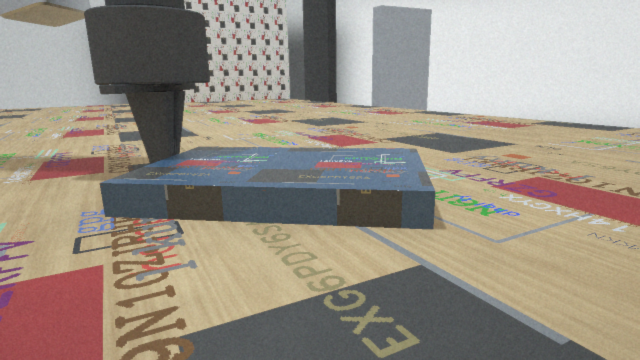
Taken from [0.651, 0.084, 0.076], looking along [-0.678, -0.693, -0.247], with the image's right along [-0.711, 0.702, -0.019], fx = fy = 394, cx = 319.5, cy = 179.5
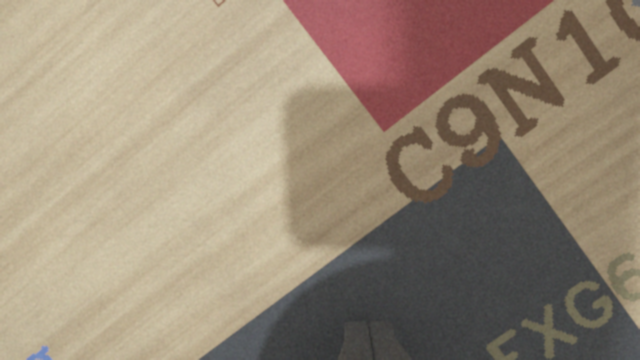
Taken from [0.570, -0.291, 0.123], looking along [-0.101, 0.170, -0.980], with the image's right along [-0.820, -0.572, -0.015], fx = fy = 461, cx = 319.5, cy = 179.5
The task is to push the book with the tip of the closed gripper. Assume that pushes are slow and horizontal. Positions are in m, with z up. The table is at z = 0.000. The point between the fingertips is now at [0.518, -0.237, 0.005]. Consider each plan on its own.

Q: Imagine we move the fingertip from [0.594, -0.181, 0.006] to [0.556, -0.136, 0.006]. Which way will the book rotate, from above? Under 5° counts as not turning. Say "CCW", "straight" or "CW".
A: CCW

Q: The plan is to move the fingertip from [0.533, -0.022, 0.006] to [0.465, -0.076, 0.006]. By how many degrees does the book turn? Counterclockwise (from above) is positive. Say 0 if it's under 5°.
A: 21

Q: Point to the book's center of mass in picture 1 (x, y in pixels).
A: [285, 177]

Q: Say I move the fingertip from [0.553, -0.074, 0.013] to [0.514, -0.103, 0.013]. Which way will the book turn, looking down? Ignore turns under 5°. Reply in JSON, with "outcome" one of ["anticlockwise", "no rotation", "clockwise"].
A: {"outcome": "no rotation"}

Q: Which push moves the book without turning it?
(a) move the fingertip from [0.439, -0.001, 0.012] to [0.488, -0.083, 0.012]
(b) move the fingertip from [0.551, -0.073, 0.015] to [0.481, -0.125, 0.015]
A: (b)
